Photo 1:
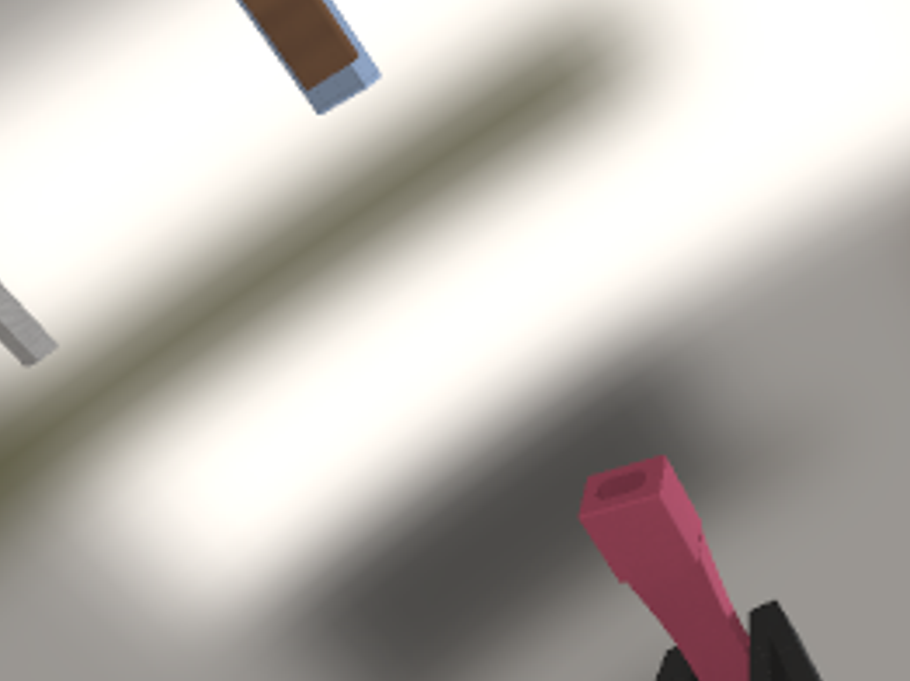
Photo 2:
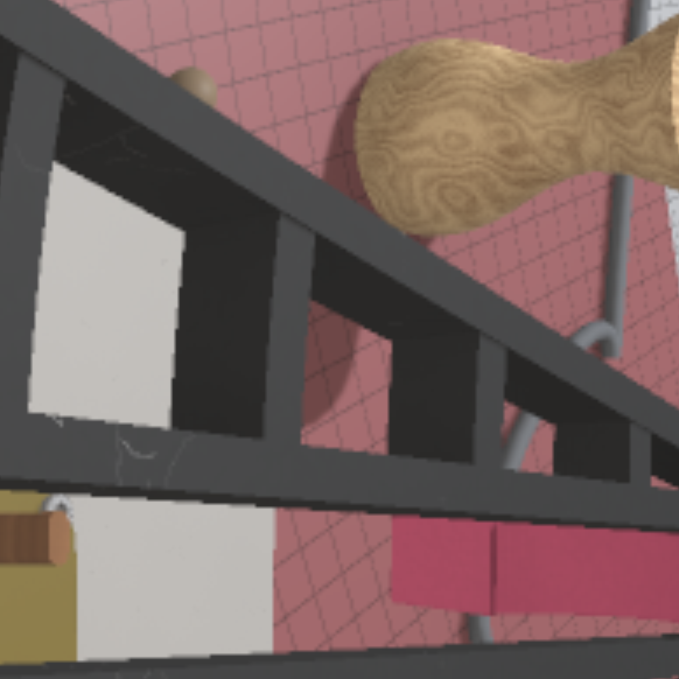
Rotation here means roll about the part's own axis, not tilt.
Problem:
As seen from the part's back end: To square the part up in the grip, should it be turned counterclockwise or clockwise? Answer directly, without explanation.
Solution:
Clockwise
